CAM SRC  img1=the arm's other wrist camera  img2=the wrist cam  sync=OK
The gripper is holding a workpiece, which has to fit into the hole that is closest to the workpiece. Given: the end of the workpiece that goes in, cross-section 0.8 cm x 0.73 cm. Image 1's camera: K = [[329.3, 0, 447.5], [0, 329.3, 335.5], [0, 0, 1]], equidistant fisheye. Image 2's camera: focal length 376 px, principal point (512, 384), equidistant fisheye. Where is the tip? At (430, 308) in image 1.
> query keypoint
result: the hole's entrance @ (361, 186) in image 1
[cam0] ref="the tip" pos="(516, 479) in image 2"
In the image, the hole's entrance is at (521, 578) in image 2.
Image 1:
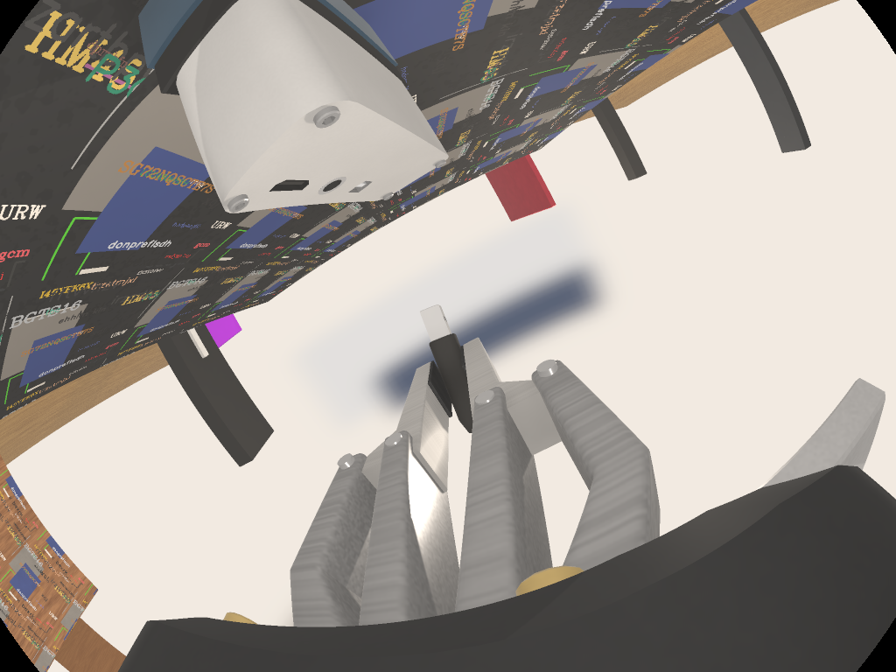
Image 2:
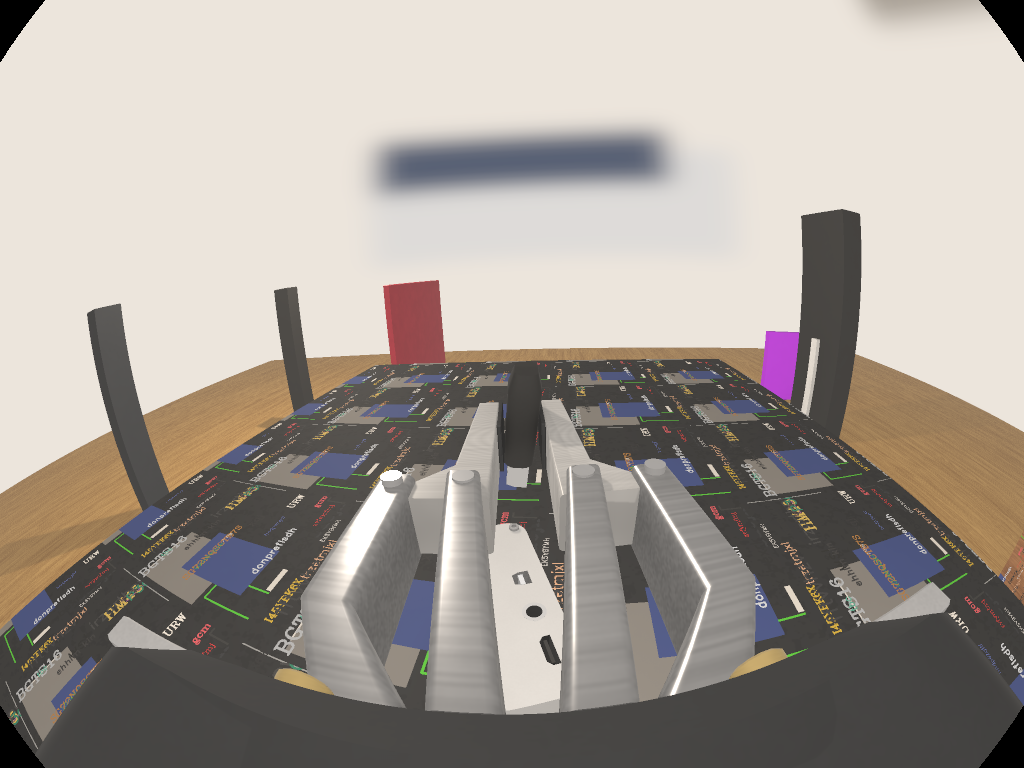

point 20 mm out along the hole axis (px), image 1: (386, 231)
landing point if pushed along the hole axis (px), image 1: (361, 186)
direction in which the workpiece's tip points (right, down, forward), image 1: [-0.36, -0.93, 0.05]
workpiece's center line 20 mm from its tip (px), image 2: (520, 440)
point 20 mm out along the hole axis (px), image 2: (519, 545)
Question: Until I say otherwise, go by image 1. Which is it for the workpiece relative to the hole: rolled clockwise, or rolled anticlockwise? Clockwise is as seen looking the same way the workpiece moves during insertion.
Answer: clockwise
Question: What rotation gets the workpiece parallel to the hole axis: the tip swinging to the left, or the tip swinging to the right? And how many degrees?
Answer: 8.4 degrees left
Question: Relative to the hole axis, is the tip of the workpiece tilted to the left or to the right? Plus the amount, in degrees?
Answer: 8.4 degrees right
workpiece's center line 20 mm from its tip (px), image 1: (450, 358)
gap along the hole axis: 53.1 mm
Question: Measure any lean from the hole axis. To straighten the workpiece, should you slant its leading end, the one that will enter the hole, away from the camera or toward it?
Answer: toward
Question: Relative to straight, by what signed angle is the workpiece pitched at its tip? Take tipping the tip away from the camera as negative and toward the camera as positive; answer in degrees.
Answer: -17.4°
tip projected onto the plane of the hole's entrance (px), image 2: (521, 578)
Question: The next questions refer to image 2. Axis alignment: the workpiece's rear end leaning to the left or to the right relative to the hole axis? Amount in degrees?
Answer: 5.3 degrees right
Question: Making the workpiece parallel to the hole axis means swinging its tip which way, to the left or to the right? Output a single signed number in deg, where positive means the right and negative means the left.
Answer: +5.3
